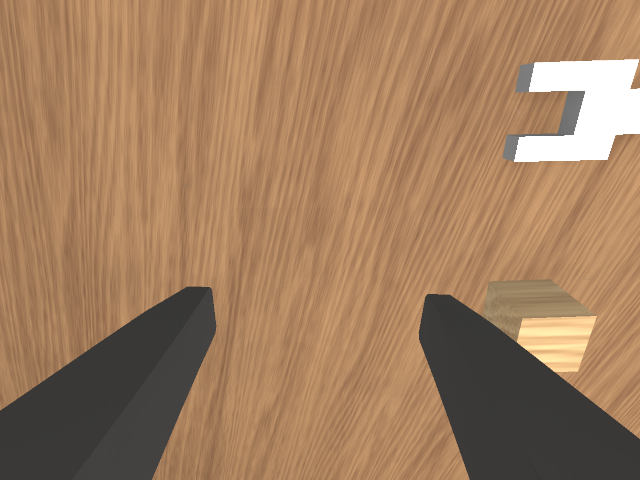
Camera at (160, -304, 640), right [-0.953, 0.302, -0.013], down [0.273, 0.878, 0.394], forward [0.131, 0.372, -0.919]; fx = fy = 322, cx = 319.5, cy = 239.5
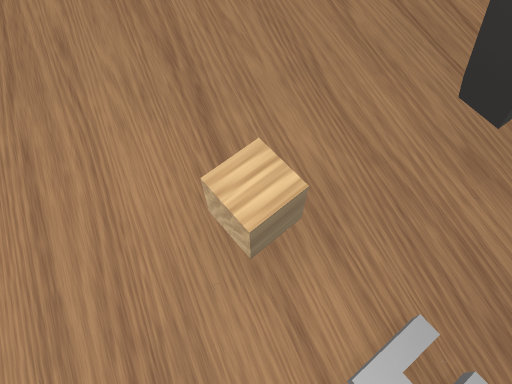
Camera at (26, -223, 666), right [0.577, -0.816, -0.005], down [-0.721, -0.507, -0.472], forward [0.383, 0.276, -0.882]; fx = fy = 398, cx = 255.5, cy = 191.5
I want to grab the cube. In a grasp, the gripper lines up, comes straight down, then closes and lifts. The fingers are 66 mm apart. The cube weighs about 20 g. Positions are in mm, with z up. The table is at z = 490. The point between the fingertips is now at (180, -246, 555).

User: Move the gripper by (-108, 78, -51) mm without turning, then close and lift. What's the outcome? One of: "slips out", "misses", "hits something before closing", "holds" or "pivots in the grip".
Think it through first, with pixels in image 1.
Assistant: Open fingertips: (504, 320) and (634, 324)
Their height above the table: 14 mm
Way in: a finger hits the cube at (519, 354).
Answer: hits something before closing

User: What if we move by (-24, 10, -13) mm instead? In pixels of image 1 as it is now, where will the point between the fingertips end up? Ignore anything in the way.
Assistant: (391, 297)

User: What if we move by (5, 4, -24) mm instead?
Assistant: (308, 285)

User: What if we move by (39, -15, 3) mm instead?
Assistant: (182, 310)

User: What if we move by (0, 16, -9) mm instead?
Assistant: (331, 330)
